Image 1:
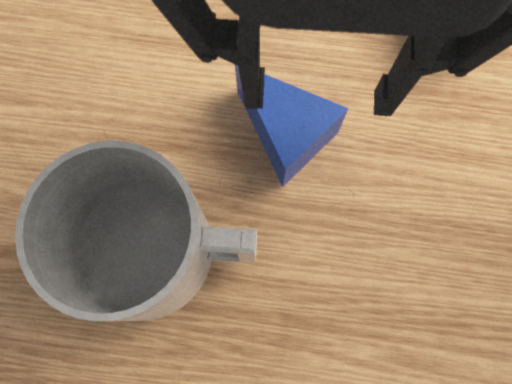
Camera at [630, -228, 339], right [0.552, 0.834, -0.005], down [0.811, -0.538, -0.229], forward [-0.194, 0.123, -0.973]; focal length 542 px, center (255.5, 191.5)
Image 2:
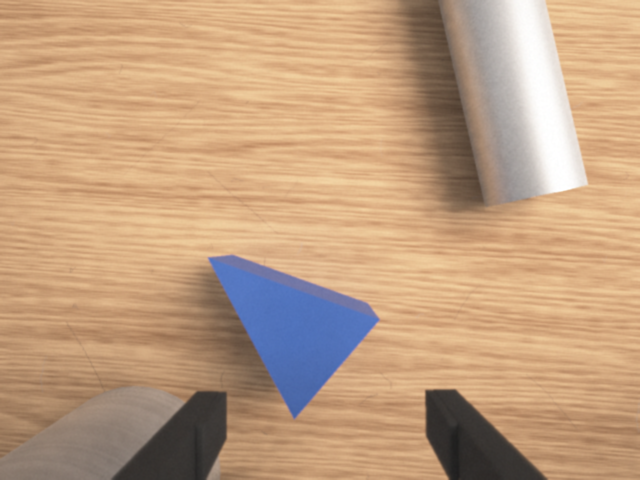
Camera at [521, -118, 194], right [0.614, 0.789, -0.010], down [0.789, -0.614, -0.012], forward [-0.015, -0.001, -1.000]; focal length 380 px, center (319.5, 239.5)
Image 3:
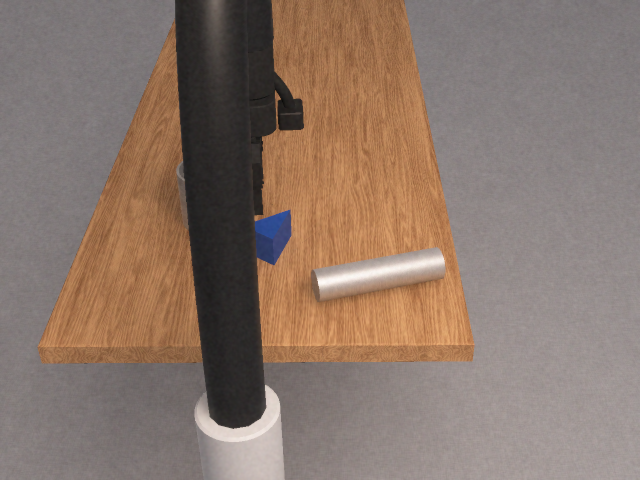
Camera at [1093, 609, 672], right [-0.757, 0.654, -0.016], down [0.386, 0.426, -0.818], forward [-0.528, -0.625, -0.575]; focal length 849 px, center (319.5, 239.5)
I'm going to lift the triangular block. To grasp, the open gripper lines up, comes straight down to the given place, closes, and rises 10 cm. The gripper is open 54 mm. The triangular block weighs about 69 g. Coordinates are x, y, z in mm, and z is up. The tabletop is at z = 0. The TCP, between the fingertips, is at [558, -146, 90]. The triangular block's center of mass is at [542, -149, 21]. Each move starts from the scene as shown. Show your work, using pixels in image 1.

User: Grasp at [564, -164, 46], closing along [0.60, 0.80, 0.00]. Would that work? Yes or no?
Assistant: Open fingertips: [242, 151] and [337, 157]
Their height above the table: 46 mm
Way in: clear.
Between the pads: nothing. They close 3 mm short of it.
Answer: No

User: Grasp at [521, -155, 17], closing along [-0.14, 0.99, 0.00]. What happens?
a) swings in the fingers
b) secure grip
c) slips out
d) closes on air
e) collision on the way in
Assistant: Open fingertips: [228, 134] and [291, 81]
Their height above the table: 17 mm
Way in: clear.
The fingers overlap it by 26 mm from their tips.
Width at the pads: 22 mm
Once gripped, the pads press on it about 20° from head-on.
Weight: about 69 g
Center of mass: [287, 125], 21 mm horizontally from the middle of where it's gripped
The pads can hold that.
Answer: b

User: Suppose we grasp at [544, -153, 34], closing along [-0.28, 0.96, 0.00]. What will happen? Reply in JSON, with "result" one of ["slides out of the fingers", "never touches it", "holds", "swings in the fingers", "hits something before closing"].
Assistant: Open fingertips: [255, 157] and [313, 91]
Their height above the table: 34 mm
Way in: clear.
The fingers overlap it by 9 mm from their tips.
Width at the pads: 40 mm
Once gripped, the pads press on it about 20° from head-on.
Weight: about 69 g
Center of mass: [287, 125], 2 mm horizontally from the middle of where it's gripped
The pads can hold that.
Answer: {"result": "holds"}

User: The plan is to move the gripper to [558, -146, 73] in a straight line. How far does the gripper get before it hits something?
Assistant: Path of the gripper's tip: [318, 100] to [314, 113]
Height above the table: 90 mm to 73 mm
Nothing is in the way.
Answer: All the way
